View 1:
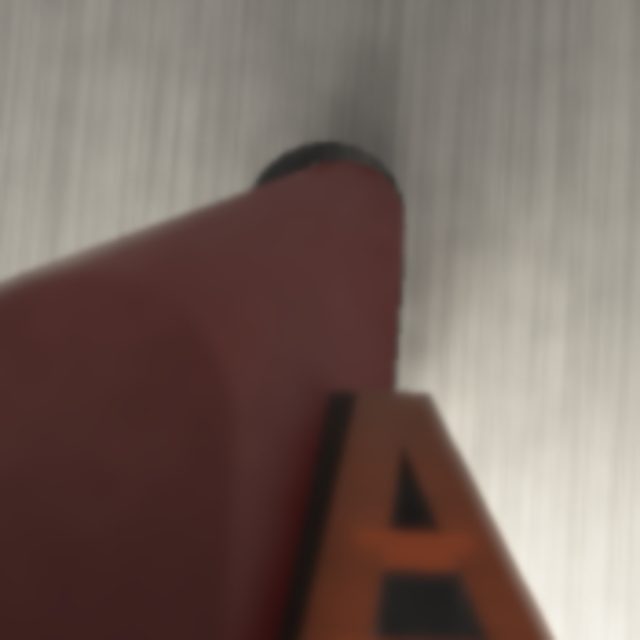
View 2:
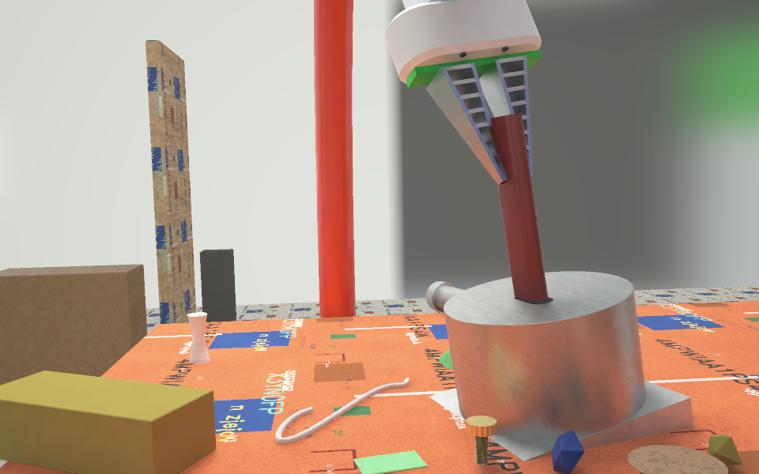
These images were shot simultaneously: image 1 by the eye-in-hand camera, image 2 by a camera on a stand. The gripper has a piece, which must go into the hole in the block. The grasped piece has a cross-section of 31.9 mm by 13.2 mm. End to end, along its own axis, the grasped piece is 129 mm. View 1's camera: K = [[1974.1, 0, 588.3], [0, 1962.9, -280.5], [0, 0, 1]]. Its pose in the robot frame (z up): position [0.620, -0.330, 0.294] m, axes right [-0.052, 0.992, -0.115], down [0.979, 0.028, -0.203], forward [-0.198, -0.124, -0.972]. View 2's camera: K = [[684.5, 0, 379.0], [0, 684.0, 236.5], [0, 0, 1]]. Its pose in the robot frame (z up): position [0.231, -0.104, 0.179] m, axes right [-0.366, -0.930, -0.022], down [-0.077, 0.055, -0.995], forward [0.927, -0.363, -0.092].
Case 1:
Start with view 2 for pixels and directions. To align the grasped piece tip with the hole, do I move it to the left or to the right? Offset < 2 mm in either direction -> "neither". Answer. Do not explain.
neither
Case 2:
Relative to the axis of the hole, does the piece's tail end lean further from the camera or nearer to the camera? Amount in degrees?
0°
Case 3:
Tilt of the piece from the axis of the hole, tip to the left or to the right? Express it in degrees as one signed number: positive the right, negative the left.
0
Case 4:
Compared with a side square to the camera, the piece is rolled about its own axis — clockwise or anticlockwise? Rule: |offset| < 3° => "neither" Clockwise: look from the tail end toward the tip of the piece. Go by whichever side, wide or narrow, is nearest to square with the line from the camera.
anticlockwise
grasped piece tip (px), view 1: [333, 320]
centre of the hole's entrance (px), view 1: [317, 318]
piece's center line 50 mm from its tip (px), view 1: [277, 393]
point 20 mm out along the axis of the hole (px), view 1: [297, 340]
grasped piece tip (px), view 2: [530, 296]
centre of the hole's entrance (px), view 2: [533, 298]
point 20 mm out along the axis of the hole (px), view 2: [529, 271]
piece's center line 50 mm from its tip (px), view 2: [520, 228]
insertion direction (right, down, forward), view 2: [0.17, 0.97, 0.15]
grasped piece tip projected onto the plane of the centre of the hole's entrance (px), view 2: [531, 299]
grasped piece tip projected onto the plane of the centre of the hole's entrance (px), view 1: [334, 318]
